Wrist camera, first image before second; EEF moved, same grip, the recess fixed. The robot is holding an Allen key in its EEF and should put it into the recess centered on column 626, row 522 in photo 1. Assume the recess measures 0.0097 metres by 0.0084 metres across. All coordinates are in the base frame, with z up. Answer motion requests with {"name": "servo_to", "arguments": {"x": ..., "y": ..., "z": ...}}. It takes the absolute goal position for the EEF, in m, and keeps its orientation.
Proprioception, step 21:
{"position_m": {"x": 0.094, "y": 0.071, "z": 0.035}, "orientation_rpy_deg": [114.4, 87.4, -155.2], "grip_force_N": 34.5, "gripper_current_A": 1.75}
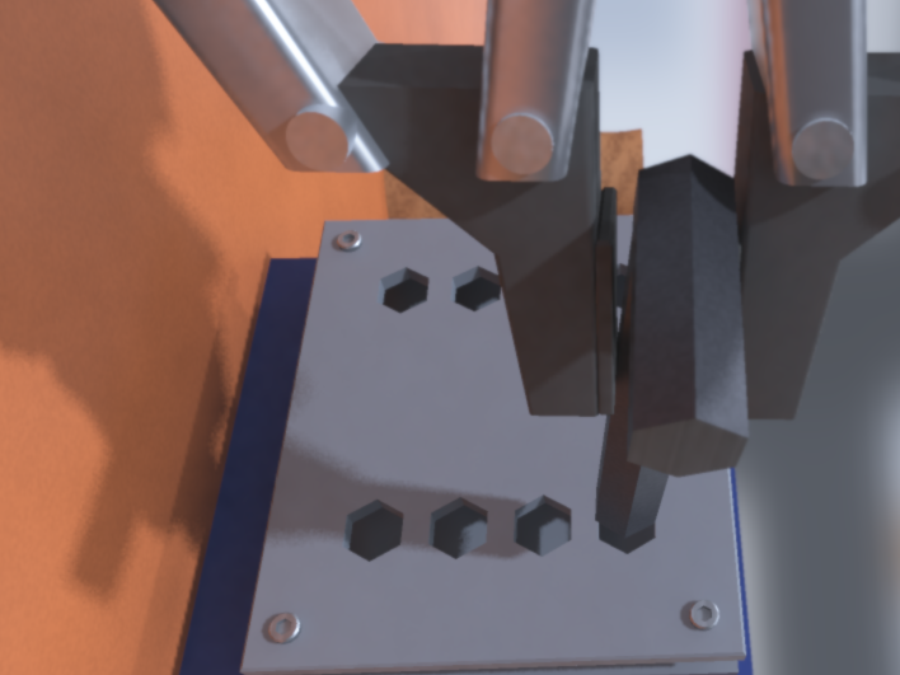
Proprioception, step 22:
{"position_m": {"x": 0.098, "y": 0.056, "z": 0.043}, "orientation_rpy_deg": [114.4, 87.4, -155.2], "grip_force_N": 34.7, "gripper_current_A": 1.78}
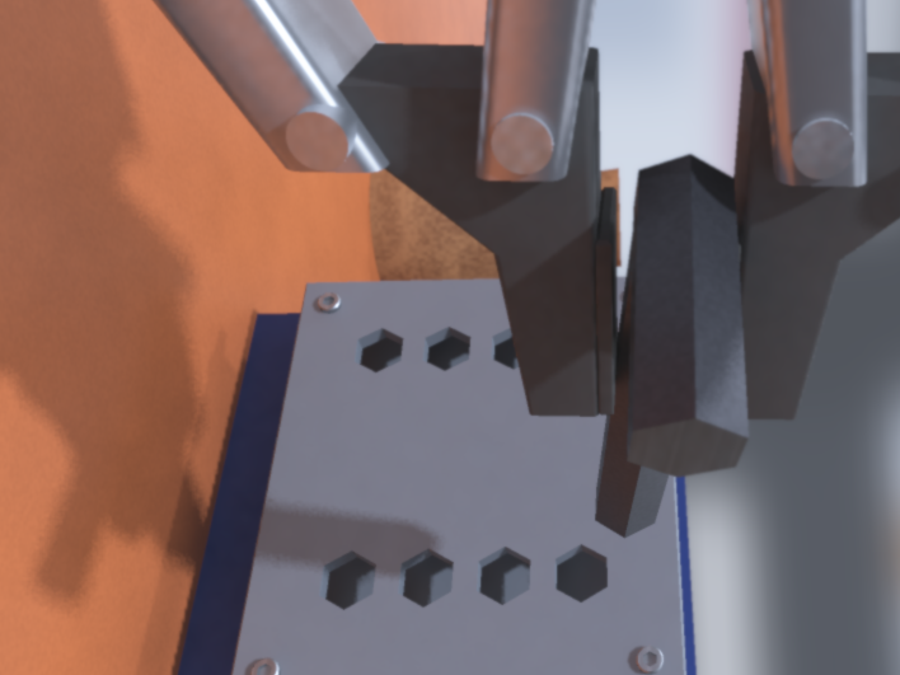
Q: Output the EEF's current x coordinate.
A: 0.098

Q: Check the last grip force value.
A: 34.7 N

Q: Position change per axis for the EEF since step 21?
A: {"x": 0.004, "y": -0.015, "z": 0.008}
